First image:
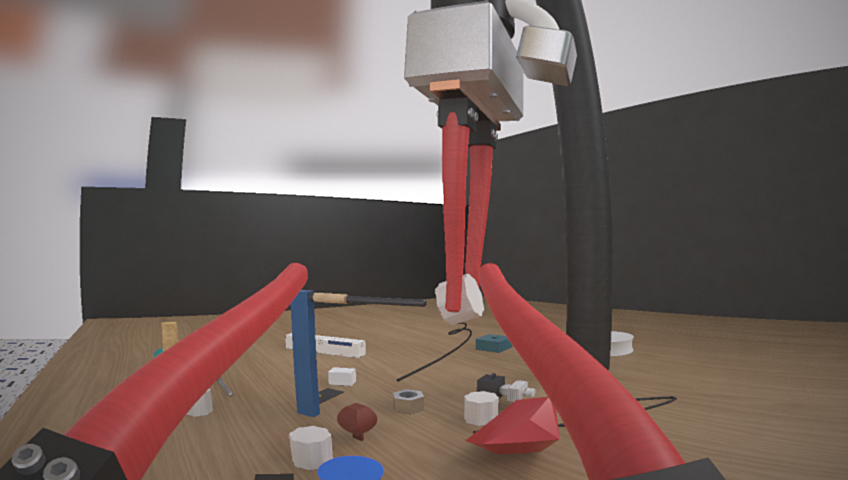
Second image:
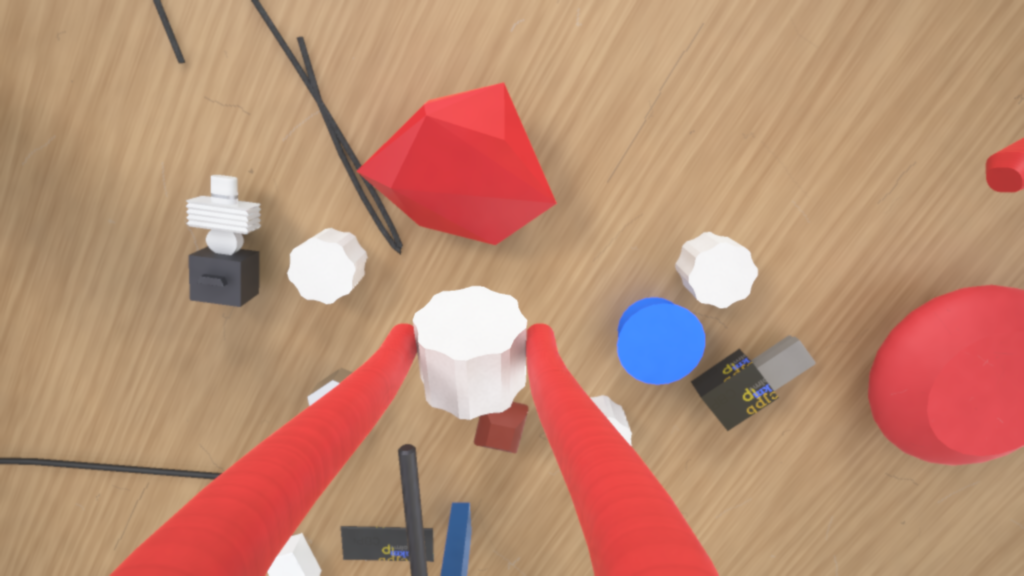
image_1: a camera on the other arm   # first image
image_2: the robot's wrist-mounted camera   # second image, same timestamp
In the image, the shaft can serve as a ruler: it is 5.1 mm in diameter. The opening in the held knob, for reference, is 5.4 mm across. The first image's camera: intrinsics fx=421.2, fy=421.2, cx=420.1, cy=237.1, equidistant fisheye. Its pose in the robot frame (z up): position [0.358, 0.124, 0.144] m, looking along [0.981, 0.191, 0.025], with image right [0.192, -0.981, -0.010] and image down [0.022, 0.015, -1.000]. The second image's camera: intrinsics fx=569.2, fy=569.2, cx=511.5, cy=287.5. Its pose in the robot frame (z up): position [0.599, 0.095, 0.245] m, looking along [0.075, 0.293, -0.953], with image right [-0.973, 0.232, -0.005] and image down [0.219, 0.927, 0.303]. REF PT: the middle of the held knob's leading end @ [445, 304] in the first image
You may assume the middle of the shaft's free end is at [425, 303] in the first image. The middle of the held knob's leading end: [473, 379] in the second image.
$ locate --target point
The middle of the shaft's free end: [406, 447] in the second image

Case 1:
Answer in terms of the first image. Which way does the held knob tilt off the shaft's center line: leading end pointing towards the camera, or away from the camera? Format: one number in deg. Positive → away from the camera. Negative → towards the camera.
5

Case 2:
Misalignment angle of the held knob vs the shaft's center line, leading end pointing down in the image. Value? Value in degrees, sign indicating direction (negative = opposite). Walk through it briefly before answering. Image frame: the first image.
Leading end at [445, 304]
20 mm back along its center line: [473, 295]
If it were straight, that would be at [475, 305]
The difference has a component of 10.2 px up in the image
At about 1.59 px/mm, that's 10.2 / 1.59 = 6.4 mm
Its rear end leans asin(6.4 / 20) = 19° that way, so its leading end points down in the image
Answer: 19

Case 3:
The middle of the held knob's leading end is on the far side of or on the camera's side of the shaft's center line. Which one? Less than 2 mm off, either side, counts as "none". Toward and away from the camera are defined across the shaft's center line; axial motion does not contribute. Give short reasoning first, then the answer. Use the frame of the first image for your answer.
The first image: leading end at [445, 304], shaft at [425, 303]
The second image: leading end at [473, 379], shaft at [406, 447]
Let g be the gap along the axis, d the offset away from the first image's camera, and s the offset downward in the first image
s ≈ 0.1 mm
In the first image it looks 13.1 mm out along the axis: 0.93 g + 0.37 d = 13.1
In the second image it looks 19.2 mm across the axis (right is positive): -0.93 d + 0.37 s = 19.2
Solving: g = 22.3 mm, d = -20.6 mm
Answer: Camera's side
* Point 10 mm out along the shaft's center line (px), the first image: [438, 303]
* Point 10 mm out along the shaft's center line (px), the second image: [403, 416]
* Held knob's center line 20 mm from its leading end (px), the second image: [469, 322]
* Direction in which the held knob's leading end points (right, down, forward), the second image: [0.00, 0.80, 0.60]
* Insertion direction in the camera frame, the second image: [0.03, 0.95, 0.30]
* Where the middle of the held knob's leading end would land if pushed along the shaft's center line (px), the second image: [477, 451]
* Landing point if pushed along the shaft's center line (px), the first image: [414, 303]
